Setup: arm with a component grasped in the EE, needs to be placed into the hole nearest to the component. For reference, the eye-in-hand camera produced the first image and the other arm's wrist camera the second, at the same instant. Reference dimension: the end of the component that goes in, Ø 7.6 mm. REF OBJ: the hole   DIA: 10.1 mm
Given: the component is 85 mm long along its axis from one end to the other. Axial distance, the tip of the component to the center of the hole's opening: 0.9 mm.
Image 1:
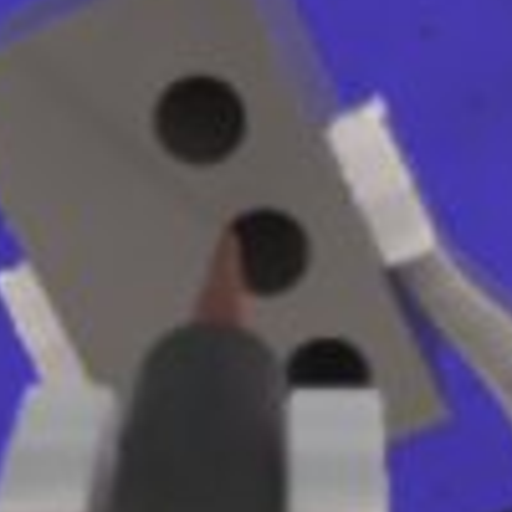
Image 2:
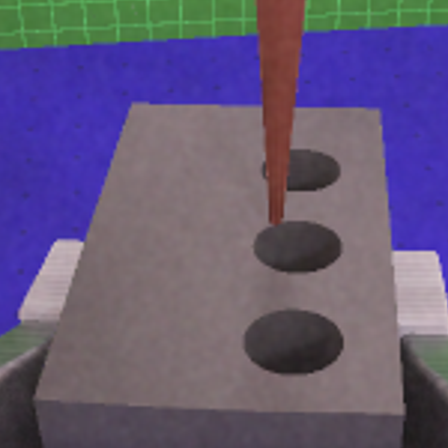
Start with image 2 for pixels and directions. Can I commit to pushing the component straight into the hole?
No. Shift the component 0.25 cm right and 0.36 cm closer to the camera. Then slide it straight in.
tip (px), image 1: (228, 236)
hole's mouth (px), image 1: (264, 252)
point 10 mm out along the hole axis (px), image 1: (261, 280)
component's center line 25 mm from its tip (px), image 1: (220, 308)
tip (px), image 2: (276, 221)
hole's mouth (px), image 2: (297, 246)
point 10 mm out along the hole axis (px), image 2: (298, 170)
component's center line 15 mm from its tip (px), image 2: (278, 107)
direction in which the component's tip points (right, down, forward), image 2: [-0.01, 0.88, 0.47]
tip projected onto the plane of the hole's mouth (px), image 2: (276, 227)
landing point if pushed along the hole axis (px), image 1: (229, 234)
